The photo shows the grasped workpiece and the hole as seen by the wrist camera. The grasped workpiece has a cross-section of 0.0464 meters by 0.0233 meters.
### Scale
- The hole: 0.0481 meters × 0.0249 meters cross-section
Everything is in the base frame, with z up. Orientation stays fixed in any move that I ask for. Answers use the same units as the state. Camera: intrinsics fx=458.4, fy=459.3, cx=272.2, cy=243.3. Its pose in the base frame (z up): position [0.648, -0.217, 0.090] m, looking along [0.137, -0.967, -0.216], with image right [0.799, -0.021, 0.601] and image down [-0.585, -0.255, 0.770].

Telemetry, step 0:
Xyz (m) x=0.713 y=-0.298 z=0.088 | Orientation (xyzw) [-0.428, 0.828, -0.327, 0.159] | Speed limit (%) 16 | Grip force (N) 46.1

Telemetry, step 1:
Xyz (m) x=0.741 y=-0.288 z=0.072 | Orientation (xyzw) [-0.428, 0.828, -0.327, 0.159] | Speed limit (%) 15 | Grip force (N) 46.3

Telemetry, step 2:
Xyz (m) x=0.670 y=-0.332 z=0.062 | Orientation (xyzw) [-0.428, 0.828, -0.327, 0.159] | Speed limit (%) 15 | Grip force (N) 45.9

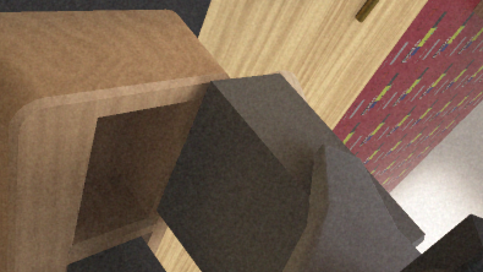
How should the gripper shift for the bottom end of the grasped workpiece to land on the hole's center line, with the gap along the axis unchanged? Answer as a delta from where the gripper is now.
x=-0.023 y=0.005 z=0.000
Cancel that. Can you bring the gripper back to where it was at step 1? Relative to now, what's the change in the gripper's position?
x=0.071 y=0.044 z=0.010
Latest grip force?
45.9 N
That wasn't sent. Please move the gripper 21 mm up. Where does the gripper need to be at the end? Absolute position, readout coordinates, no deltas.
x=0.670 y=-0.332 z=0.083
